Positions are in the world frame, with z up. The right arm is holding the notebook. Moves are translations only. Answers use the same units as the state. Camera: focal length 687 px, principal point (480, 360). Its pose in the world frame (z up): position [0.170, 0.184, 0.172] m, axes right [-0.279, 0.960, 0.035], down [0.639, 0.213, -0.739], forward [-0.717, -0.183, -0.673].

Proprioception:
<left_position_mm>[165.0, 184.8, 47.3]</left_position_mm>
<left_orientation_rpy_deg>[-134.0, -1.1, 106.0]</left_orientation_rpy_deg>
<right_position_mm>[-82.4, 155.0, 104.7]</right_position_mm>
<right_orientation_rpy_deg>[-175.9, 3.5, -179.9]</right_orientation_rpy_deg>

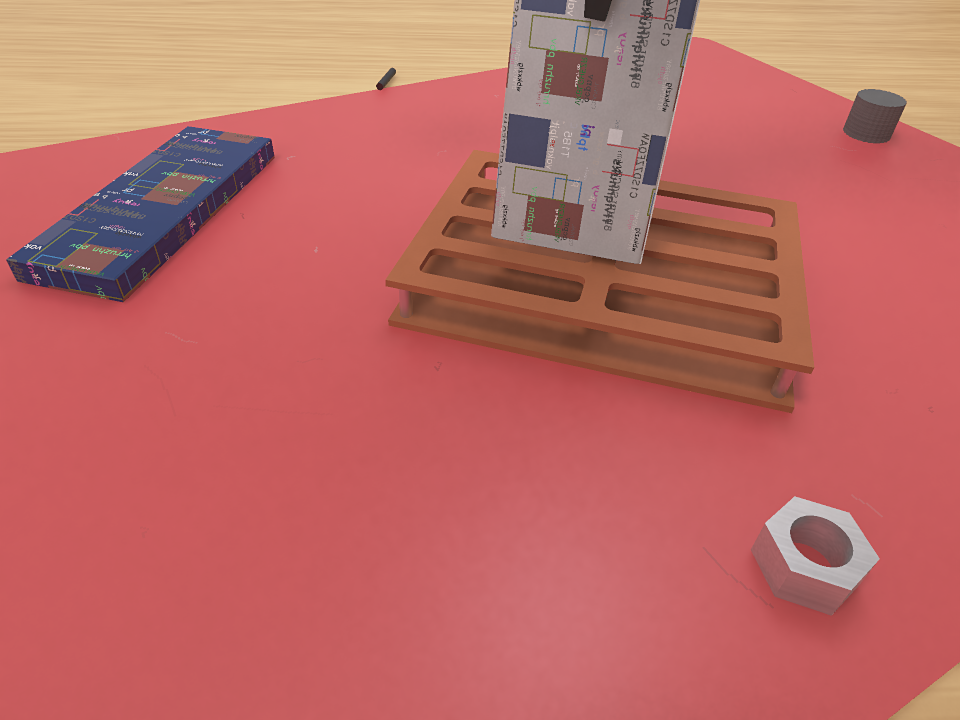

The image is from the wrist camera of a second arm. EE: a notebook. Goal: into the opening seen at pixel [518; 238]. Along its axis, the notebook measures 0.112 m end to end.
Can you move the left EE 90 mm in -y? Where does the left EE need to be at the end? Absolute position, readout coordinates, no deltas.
[165.0, 94.8, 47.3]
